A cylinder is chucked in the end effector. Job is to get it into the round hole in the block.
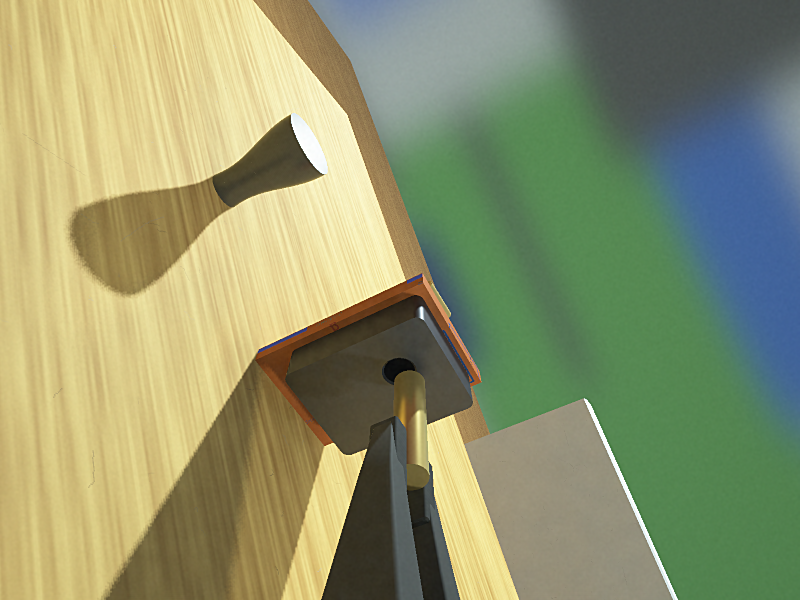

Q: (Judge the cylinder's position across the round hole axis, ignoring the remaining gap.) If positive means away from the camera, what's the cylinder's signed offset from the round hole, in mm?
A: +1.8 mm

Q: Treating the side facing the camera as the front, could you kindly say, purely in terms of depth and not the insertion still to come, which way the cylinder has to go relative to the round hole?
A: Toward the front

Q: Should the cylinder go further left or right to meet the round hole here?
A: left

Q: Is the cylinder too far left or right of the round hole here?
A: right
